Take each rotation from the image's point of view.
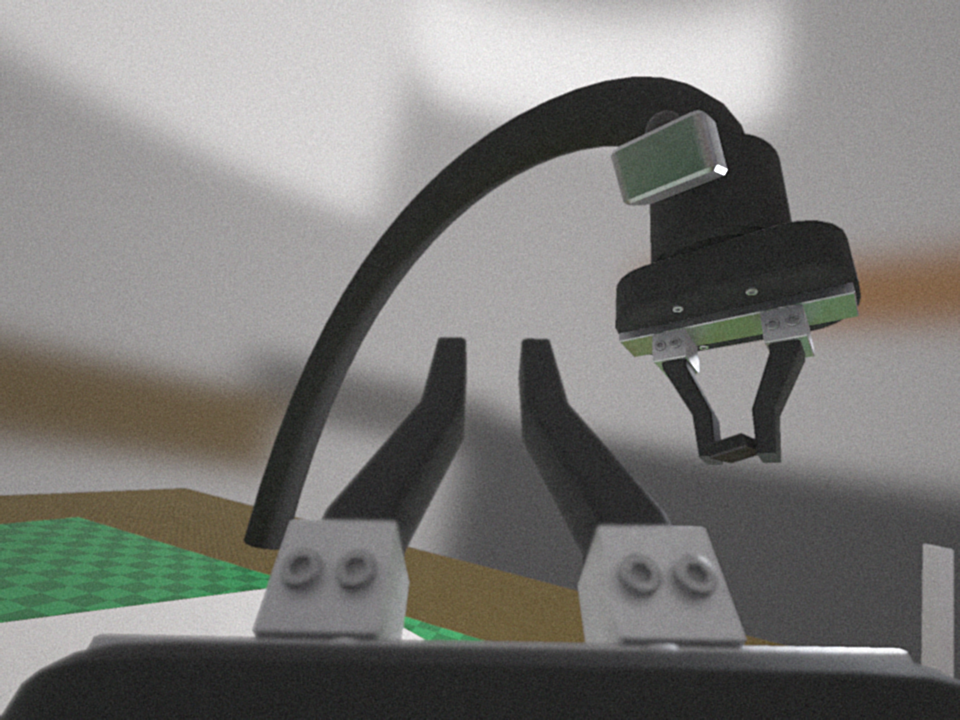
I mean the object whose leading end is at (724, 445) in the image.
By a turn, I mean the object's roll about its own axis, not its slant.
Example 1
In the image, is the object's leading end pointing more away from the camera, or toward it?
Toward
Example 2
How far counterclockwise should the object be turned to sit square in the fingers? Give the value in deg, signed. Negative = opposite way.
-15
